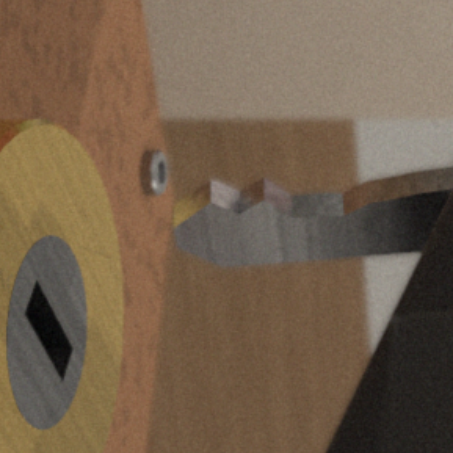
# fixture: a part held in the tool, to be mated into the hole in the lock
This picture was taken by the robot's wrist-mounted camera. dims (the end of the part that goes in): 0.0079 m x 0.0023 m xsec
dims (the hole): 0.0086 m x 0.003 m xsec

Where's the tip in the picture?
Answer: (175, 226)

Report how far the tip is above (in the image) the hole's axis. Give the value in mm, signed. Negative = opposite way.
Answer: 7.7

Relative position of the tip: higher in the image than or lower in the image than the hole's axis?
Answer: higher

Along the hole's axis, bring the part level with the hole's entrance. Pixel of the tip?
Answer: (74, 226)

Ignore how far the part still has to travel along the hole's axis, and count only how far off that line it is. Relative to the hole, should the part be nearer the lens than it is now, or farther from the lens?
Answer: Nearer

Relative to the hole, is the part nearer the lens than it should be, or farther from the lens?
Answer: Farther

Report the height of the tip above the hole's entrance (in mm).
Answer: 7.6

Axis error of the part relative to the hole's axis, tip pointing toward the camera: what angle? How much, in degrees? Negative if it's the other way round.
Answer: 11.0

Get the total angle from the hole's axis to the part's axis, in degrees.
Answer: 11.8
